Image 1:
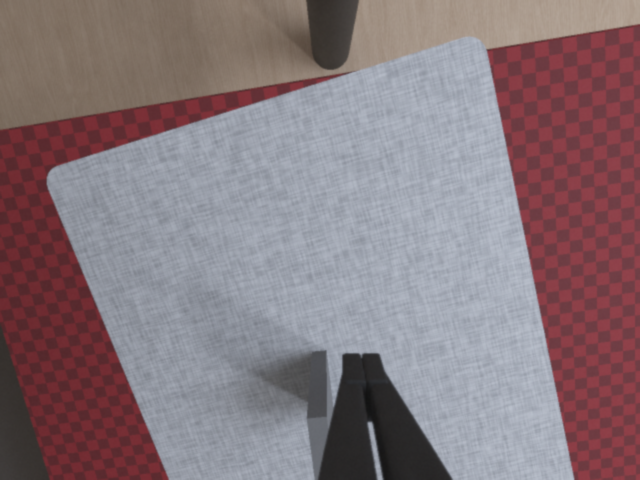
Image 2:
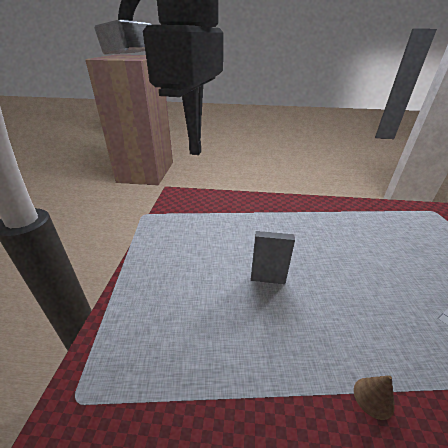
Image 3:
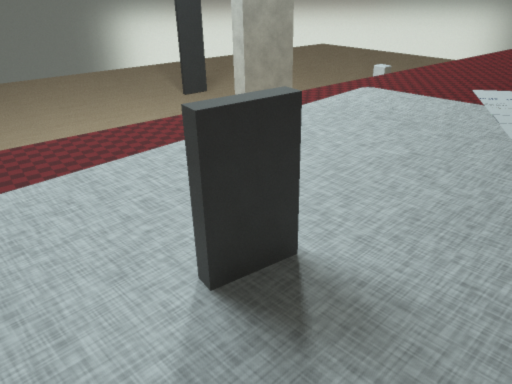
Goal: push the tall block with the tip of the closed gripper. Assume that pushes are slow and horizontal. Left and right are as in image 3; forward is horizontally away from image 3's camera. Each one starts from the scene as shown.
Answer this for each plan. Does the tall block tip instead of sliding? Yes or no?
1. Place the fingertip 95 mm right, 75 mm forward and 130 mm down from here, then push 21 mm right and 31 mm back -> Yes
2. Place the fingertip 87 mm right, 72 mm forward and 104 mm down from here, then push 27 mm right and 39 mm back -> Yes
